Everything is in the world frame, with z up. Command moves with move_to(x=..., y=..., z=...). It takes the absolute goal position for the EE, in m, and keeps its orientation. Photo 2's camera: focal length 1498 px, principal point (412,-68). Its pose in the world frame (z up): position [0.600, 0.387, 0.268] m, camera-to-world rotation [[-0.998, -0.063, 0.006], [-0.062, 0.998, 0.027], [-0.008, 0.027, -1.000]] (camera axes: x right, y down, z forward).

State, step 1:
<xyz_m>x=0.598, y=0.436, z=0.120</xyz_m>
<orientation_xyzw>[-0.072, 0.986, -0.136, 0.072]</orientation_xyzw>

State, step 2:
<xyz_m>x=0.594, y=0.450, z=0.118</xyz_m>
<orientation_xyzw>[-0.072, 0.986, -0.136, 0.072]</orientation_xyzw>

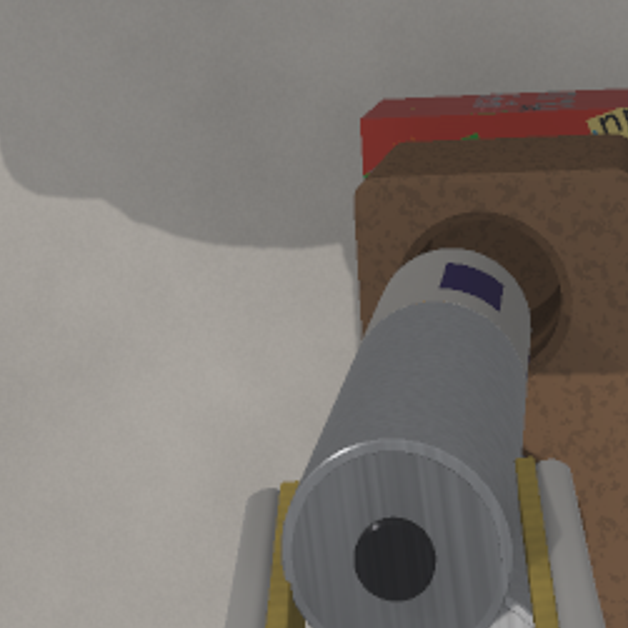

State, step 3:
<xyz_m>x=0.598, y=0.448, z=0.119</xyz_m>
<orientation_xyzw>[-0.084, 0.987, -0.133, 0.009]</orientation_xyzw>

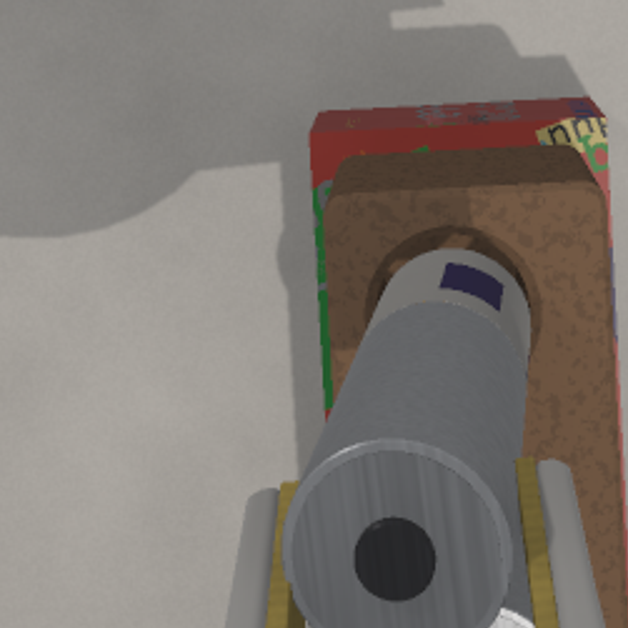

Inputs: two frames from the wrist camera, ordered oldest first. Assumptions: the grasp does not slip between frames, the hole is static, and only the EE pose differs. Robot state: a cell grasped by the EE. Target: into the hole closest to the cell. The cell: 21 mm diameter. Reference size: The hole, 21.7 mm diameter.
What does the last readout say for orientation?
[-0.084, 0.987, -0.133, 0.009]
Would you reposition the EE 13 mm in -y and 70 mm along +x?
move_to(x=0.668, y=0.435, z=0.119)
